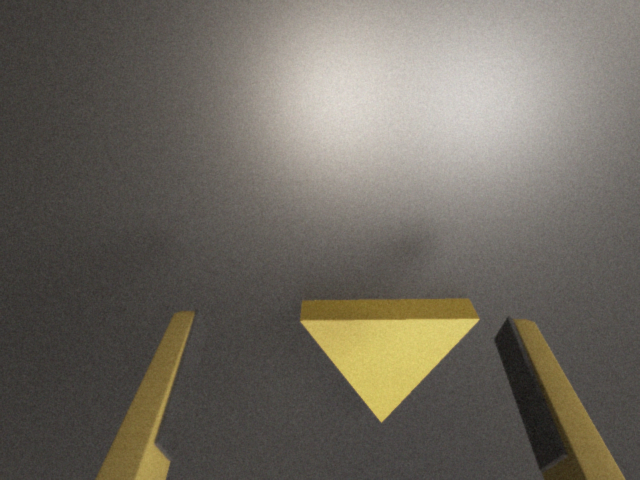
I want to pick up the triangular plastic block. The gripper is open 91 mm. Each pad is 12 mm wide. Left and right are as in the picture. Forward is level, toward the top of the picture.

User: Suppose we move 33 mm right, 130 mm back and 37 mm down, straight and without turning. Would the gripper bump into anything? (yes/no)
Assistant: no

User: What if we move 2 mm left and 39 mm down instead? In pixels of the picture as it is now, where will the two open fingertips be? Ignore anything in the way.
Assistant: (229, 254) and (456, 259)

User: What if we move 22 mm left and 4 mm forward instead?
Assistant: (130, 310) and (428, 317)

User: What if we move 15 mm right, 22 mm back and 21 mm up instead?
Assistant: (247, 430) and (566, 439)

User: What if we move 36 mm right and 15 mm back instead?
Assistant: (321, 358) and (601, 365)
